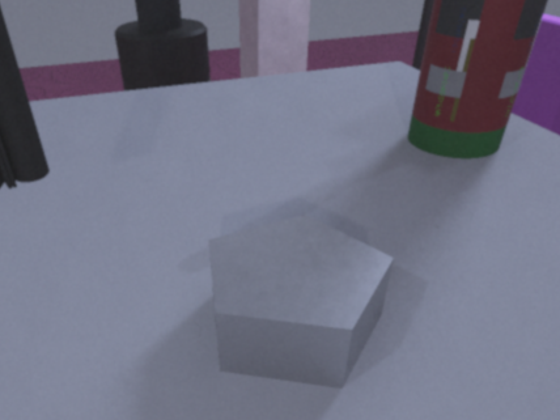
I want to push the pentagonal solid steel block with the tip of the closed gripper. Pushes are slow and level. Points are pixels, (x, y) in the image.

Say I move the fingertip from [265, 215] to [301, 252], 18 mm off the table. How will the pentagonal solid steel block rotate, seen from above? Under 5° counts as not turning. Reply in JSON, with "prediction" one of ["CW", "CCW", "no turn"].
{"prediction": "CW"}
